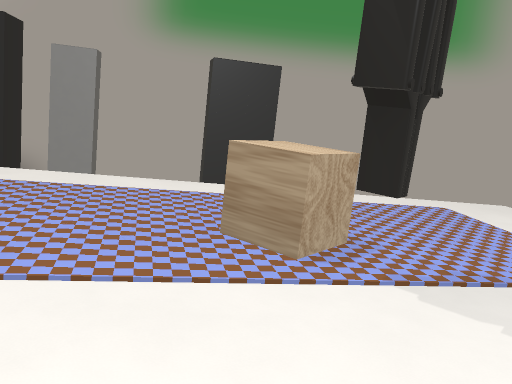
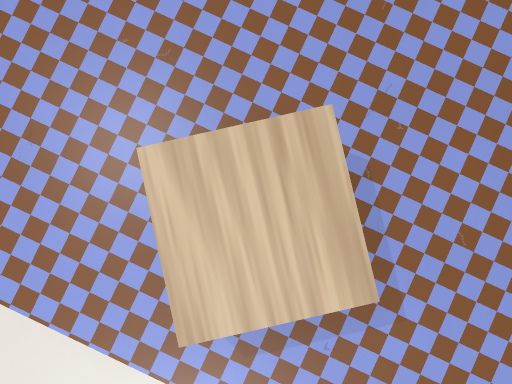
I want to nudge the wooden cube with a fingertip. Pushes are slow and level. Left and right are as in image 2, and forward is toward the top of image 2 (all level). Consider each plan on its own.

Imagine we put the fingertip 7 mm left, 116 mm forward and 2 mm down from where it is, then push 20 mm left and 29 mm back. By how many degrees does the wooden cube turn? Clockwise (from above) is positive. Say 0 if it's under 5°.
-28

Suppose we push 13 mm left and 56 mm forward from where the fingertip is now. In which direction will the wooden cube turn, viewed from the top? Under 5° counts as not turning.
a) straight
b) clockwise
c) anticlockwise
b

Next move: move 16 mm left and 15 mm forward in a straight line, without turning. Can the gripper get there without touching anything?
Yes.
